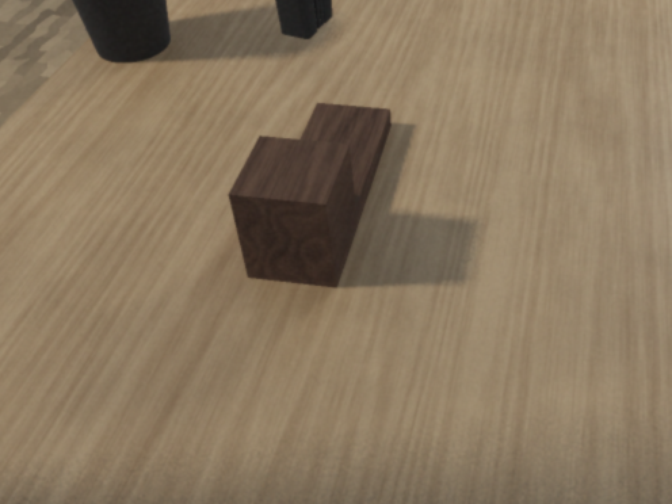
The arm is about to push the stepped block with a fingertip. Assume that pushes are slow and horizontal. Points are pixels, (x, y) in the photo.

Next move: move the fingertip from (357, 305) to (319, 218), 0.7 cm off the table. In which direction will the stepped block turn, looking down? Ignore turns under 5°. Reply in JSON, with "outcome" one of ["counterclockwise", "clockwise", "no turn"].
{"outcome": "clockwise"}
